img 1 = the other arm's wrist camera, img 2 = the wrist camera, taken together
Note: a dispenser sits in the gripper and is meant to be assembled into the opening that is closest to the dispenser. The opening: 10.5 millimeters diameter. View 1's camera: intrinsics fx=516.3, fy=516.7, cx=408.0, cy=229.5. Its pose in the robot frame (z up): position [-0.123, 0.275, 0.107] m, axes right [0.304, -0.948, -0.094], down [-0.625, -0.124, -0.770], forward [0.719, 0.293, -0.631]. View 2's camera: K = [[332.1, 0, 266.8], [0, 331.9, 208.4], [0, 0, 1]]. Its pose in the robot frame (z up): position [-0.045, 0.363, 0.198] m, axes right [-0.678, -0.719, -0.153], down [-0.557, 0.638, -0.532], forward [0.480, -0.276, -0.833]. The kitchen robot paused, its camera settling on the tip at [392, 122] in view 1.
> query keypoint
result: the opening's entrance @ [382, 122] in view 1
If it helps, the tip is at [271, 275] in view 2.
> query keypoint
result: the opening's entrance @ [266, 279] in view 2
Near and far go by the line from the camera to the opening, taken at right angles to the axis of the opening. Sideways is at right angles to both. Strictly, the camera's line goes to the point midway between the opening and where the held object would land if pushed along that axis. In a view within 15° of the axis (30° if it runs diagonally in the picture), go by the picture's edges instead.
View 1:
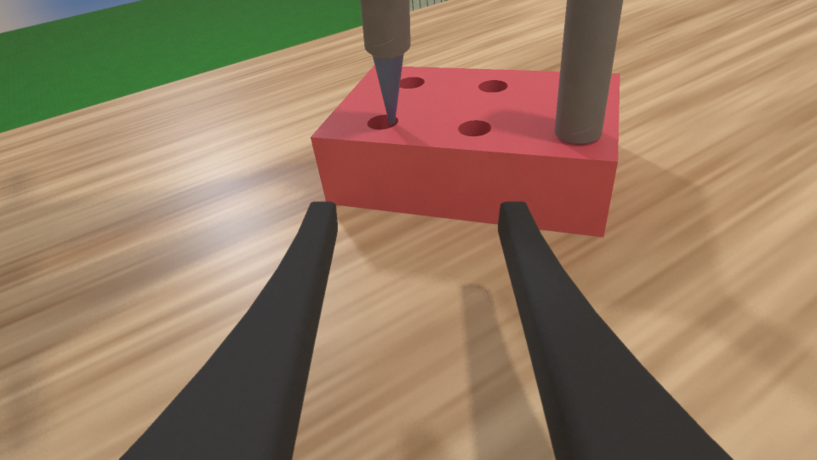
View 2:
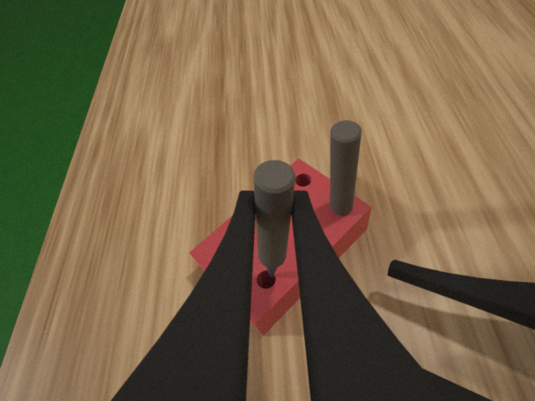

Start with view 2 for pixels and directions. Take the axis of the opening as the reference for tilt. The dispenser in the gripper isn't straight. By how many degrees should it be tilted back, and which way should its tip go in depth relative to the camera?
4°, tip toward the camera
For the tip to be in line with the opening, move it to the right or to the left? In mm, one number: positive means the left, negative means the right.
3.5
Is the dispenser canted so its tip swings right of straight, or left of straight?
Left
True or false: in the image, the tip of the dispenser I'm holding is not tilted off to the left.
False
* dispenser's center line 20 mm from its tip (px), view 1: [388, 67]
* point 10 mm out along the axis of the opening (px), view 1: [378, 93]
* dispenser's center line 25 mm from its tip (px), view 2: [272, 256]
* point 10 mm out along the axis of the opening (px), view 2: [263, 272]
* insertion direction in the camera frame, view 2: [0.15, 0.53, 0.83]
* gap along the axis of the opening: 0.3 mm
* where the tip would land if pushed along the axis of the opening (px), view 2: [271, 275]
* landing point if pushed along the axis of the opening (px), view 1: [392, 123]
